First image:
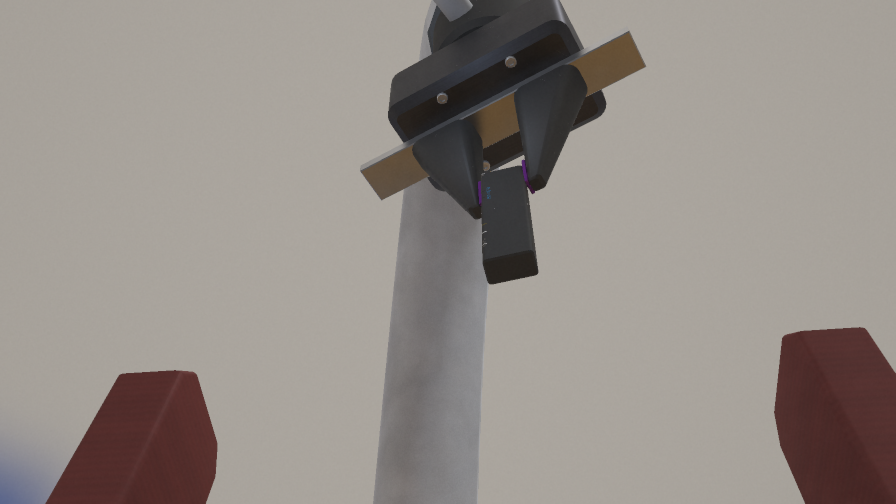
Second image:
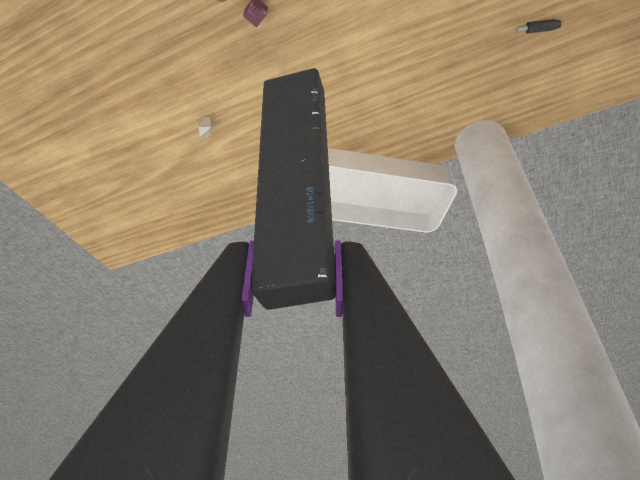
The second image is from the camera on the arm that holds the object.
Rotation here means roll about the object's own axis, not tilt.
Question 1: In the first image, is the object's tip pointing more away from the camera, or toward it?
toward
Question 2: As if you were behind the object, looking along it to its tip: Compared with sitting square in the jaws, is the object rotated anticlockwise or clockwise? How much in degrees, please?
anticlockwise, 15°
